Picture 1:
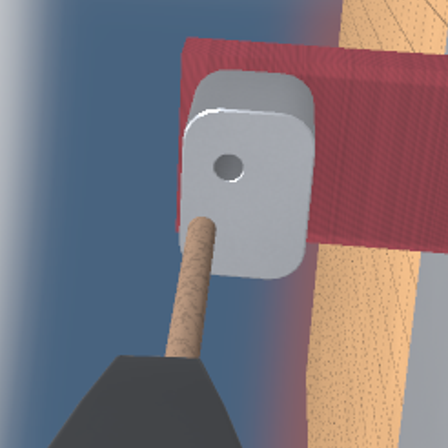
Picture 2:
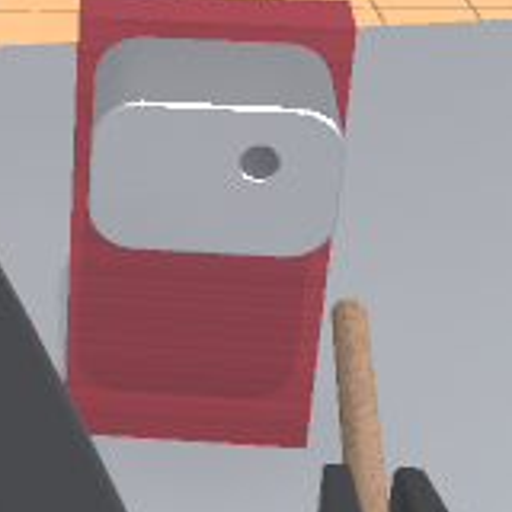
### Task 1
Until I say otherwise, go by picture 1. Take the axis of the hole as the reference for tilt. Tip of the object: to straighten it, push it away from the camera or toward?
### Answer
Away
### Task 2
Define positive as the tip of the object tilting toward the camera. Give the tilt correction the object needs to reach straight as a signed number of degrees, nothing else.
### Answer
-3
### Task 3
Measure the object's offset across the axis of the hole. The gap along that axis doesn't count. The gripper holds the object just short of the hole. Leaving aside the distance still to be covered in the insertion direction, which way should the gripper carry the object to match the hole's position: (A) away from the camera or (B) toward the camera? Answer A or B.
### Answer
A
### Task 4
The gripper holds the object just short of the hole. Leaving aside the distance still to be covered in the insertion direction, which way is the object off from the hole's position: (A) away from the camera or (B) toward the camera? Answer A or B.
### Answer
B
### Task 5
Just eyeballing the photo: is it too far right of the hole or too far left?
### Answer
It's too far left.
